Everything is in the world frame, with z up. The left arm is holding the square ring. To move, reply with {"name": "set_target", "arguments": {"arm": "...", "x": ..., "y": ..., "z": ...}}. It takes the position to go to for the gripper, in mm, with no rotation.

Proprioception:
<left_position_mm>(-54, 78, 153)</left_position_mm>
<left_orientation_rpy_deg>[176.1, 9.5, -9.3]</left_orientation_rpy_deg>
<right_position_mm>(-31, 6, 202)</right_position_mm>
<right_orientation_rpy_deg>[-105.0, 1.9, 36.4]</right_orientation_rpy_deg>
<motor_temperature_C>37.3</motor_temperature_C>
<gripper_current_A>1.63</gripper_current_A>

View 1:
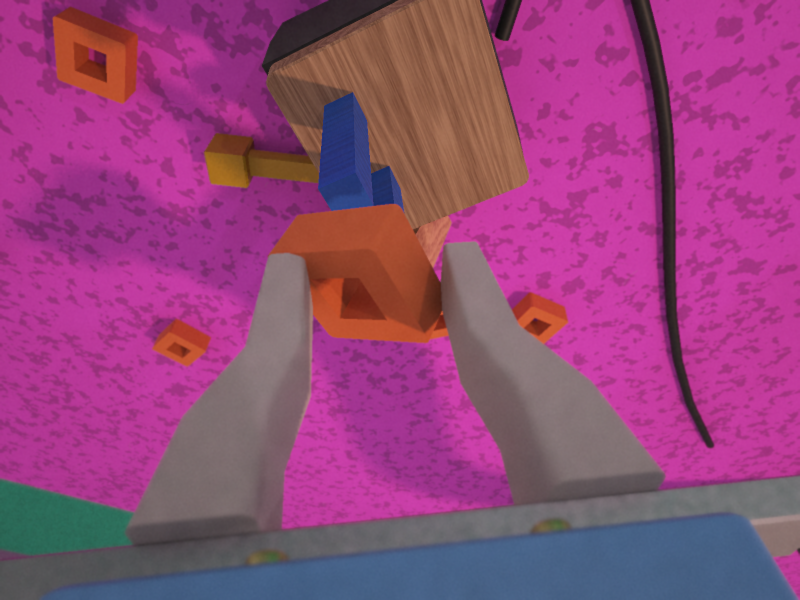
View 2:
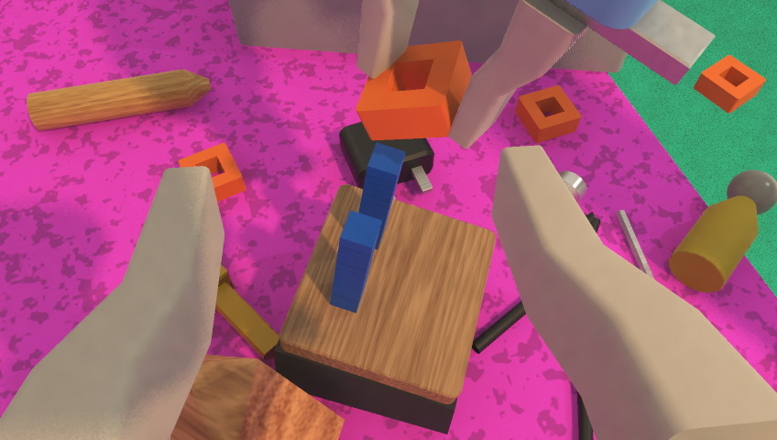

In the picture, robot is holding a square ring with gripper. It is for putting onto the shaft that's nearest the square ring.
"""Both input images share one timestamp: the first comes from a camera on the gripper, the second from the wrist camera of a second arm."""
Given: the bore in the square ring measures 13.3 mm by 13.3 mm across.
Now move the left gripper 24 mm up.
{"name": "set_target", "arguments": {"arm": "left", "x": -54, "y": 78, "z": 177}}
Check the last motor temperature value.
37.3 C
